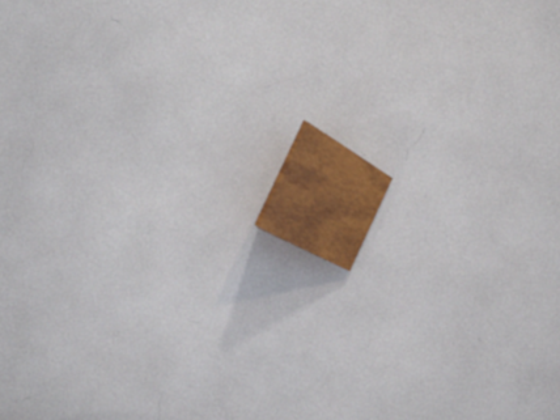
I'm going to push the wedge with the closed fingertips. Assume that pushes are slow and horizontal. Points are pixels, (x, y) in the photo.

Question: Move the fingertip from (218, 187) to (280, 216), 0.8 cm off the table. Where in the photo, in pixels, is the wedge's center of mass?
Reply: (314, 195)

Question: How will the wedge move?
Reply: It slides, and turns counterclockwise by about 20° (seen from above).
